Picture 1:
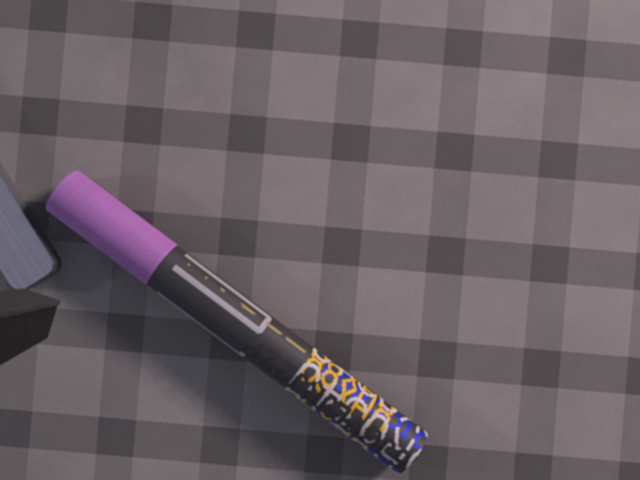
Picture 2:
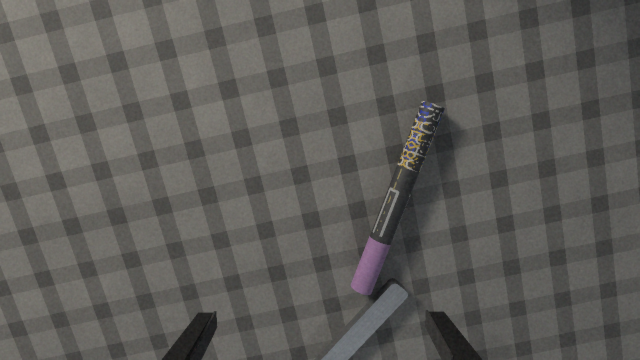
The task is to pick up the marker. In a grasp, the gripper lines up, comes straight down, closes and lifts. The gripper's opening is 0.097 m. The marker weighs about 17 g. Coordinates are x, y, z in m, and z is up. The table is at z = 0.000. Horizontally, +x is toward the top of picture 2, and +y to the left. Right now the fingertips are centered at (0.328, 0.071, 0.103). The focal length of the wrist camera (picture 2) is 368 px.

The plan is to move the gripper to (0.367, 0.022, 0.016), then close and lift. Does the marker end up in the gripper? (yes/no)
no
